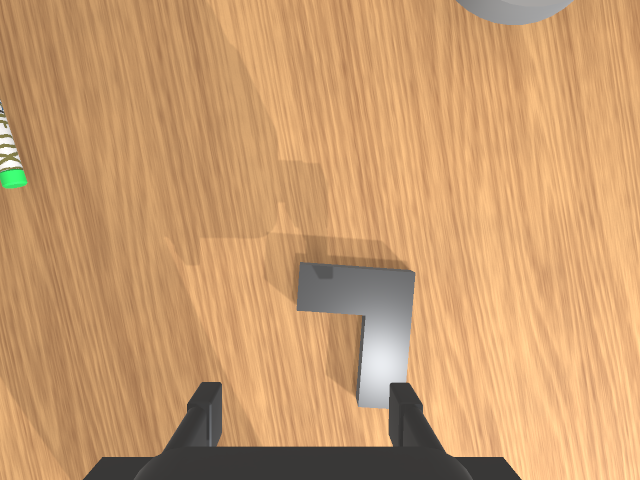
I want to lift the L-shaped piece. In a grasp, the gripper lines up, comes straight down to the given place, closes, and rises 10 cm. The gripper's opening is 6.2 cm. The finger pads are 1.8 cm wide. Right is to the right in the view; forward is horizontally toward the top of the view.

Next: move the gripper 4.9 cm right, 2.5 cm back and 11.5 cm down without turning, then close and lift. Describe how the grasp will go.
It's held firmly, and lifts cleanly.

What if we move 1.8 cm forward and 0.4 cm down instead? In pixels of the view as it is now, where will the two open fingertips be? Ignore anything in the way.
(223, 358) and (386, 359)

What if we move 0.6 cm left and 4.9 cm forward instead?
(204, 275) and (373, 277)

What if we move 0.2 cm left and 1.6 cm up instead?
(207, 429) and (393, 429)

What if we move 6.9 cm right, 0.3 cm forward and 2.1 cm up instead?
(422, 427) and (610, 427)
